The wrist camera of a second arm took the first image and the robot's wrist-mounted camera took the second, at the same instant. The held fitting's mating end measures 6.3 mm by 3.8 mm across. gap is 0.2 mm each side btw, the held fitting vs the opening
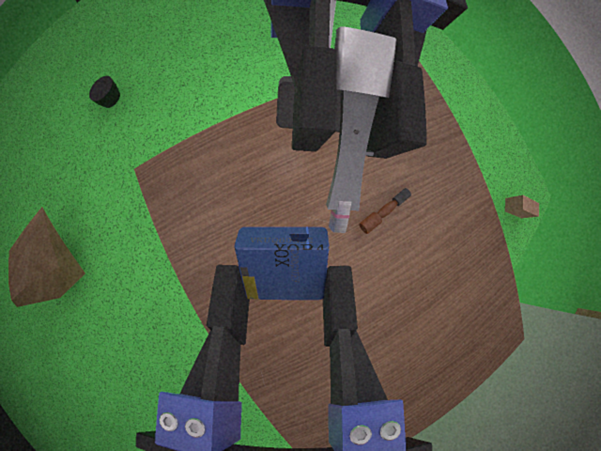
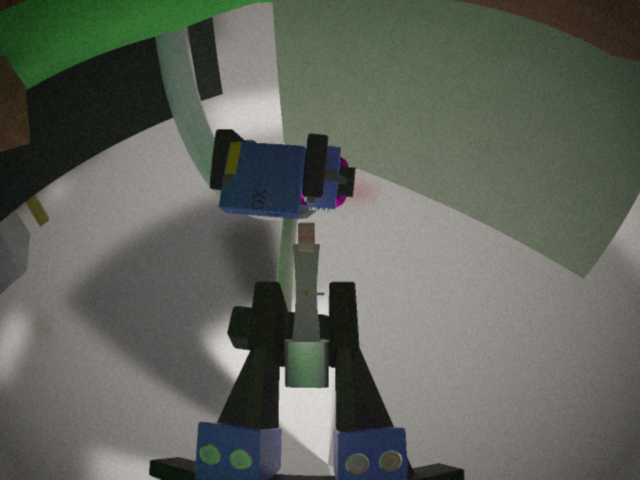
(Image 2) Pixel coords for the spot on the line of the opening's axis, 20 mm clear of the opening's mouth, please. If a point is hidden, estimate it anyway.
x=268, y=266

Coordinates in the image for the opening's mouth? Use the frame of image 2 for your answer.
x=274, y=214

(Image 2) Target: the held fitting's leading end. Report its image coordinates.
x=306, y=224

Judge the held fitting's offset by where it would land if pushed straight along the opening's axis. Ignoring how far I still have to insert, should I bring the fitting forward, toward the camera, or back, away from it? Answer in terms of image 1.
I should bring it forward.

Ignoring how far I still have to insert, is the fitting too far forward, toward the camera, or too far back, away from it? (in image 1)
It's too far back.

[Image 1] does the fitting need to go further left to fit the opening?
yes

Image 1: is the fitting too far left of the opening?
no

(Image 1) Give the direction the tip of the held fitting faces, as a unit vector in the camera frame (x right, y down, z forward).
[-0.08, 0.86, 0.50]

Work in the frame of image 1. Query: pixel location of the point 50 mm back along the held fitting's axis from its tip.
x=362, y=70

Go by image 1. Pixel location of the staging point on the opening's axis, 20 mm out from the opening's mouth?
x=299, y=183

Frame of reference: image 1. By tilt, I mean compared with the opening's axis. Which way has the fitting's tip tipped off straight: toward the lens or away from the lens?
Toward the lens, by 7°.

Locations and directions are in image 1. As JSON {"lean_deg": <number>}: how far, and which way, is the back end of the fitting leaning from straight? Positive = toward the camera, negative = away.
{"lean_deg": -7}

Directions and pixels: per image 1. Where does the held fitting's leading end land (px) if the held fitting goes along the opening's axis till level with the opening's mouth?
x=337, y=236

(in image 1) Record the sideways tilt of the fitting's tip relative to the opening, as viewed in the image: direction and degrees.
Left, 4°

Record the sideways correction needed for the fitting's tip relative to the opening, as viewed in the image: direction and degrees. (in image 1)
Right, 4°

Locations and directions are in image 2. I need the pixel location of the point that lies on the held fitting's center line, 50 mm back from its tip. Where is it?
x=306, y=358

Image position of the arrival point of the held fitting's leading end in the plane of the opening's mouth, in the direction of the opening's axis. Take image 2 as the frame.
x=307, y=217

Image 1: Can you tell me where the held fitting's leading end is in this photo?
x=338, y=229

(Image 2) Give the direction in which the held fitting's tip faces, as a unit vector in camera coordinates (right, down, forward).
[-0.01, -0.97, 0.23]

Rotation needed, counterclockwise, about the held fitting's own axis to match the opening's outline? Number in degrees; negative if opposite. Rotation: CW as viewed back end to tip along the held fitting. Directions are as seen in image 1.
-4

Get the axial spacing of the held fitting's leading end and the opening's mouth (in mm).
2.6 mm

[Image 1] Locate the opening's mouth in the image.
x=299, y=237

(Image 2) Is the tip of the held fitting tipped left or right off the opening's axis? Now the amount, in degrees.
left, 4°

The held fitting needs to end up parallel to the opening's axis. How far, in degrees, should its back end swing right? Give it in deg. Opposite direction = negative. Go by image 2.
-4

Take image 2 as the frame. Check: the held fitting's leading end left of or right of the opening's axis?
right

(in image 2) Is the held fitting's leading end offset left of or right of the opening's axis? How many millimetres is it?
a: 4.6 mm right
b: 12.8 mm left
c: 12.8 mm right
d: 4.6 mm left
c
